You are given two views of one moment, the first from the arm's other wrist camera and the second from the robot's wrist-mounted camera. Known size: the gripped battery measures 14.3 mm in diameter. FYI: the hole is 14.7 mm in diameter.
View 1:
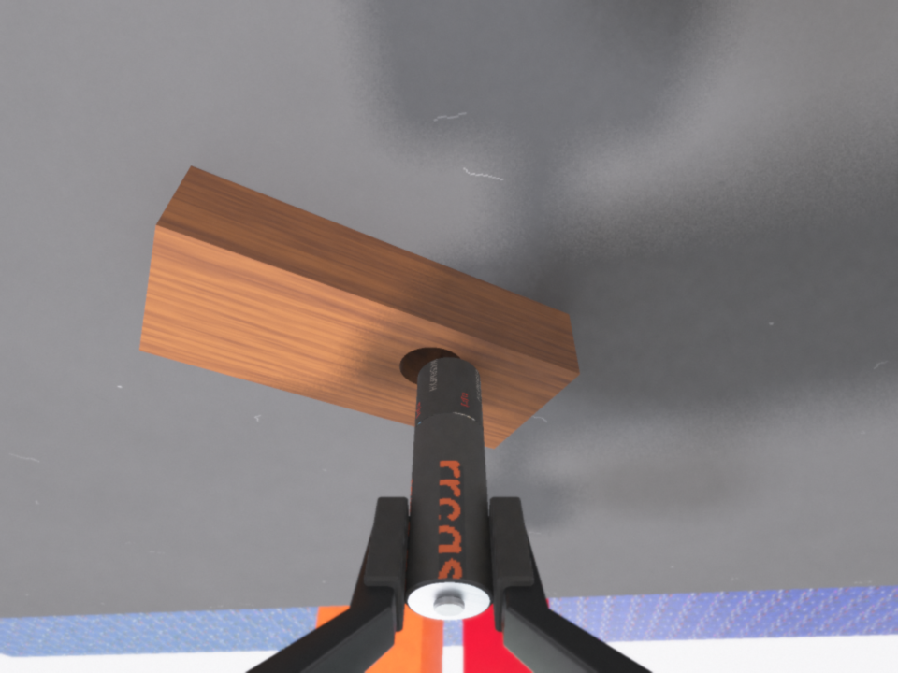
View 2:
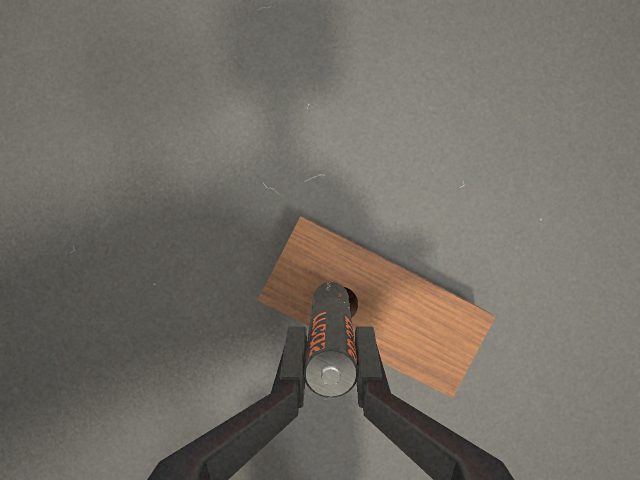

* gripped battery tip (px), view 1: (448,379)
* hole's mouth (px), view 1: (431,368)
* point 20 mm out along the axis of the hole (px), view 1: (428,446)
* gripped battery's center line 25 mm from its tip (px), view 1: (448,470)
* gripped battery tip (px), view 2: (330,298)
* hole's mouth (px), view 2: (340,304)
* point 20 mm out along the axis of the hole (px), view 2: (342,319)
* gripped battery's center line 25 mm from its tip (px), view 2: (330,327)
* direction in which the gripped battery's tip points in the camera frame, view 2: [0.00, -0.18, 0.98]
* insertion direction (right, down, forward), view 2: [-0.01, -0.03, 1.00]
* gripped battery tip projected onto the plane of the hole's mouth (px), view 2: (330,297)
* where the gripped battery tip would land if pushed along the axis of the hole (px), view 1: (449,375)
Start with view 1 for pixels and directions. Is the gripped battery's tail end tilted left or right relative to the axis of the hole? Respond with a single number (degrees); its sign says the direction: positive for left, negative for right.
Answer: 0
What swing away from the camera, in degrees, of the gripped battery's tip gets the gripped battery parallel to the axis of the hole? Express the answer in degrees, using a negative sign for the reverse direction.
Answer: -8
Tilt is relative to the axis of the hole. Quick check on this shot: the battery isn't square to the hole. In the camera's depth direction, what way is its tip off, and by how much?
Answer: Away from the camera, 8°
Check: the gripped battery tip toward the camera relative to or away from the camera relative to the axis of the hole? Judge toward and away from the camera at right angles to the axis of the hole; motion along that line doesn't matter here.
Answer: away
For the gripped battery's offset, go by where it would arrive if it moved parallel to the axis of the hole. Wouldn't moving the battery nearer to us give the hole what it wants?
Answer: Yes
